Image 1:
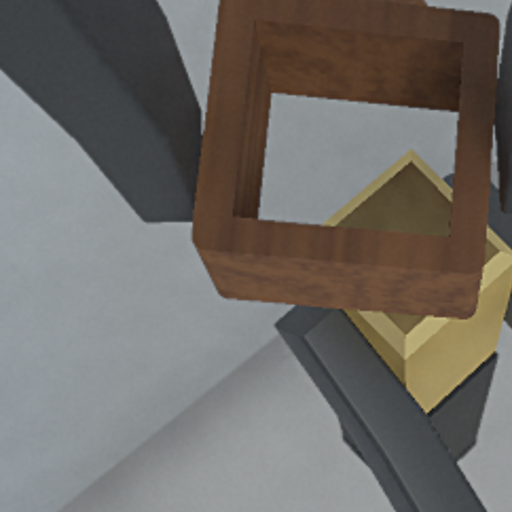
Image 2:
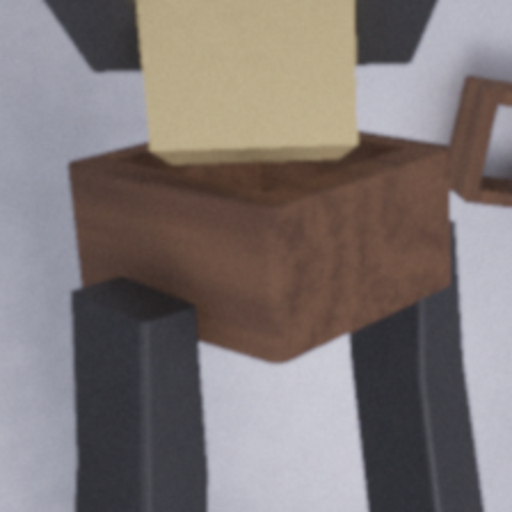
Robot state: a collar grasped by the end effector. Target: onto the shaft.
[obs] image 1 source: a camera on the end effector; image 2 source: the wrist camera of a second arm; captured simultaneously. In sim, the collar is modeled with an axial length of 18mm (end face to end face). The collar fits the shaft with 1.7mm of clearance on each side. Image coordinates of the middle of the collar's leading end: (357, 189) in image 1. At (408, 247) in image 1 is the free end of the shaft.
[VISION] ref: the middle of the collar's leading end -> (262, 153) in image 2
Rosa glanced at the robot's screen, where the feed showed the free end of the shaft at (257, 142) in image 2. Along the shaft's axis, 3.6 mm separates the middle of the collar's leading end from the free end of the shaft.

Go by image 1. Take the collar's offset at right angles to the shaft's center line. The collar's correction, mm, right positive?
6.3 mm
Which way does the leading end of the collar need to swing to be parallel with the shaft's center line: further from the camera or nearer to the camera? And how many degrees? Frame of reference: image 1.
0°
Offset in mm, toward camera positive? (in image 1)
-7.0 mm
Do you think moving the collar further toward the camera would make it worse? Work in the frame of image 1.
No
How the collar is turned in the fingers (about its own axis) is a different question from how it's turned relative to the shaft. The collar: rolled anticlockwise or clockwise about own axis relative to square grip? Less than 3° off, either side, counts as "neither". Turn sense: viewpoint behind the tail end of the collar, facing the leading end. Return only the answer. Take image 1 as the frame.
clockwise
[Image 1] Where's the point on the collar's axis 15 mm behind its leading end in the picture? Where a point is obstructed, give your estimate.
(352, 139)
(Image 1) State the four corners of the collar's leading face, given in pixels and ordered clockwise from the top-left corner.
(242, 60), (491, 86), (475, 321), (215, 298)
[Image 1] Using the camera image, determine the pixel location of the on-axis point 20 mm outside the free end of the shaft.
(407, 187)
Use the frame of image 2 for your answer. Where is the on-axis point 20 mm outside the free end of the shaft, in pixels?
(266, 306)
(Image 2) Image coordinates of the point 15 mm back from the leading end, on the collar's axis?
(269, 270)
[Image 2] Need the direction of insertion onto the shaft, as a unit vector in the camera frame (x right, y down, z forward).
[-0.01, -0.93, -0.37]
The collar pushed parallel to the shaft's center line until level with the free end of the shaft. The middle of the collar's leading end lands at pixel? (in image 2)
(261, 124)
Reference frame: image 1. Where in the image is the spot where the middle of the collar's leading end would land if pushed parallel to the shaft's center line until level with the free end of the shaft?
(359, 200)
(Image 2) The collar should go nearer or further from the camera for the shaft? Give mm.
Nearer, 9.4 mm.
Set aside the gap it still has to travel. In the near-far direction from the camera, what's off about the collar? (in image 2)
It's too far from the camera.
